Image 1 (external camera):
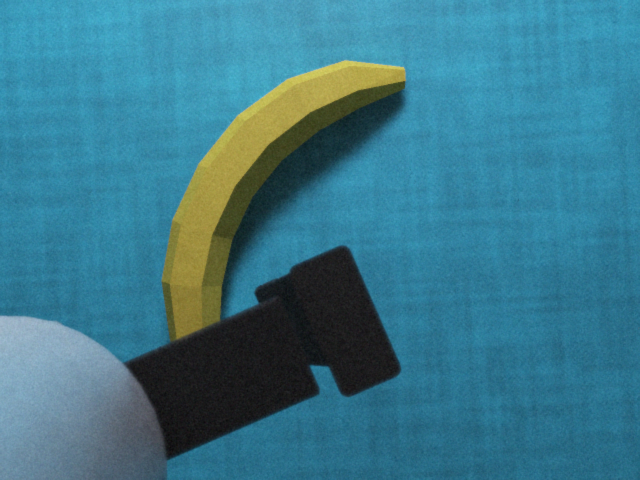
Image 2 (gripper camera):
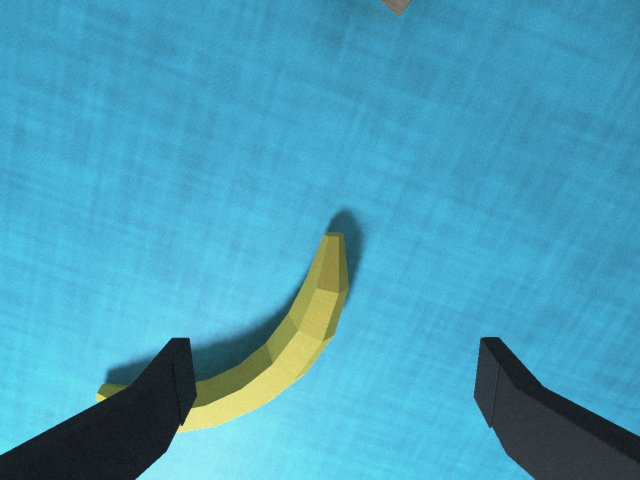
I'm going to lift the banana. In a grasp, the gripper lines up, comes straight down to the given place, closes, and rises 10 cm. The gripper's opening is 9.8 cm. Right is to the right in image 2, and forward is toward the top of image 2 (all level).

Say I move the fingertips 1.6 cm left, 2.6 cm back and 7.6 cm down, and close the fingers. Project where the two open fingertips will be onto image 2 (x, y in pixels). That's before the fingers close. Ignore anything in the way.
(215, 324) and (393, 324)

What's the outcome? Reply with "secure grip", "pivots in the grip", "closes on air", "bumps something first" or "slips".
secure grip

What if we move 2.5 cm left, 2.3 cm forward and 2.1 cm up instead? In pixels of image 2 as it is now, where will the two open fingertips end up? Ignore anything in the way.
(74, 342) and (423, 342)

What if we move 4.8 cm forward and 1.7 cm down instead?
(196, 223) and (476, 220)

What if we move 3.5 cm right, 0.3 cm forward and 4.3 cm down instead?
(301, 305) and (523, 304)

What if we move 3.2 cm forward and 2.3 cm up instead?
(153, 315) and (522, 314)

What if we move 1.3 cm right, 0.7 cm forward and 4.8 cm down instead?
(255, 292) and (470, 291)

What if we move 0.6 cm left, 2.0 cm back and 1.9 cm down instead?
(199, 382) and (439, 382)

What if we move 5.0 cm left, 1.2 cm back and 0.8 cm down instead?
(75, 379) and (331, 380)
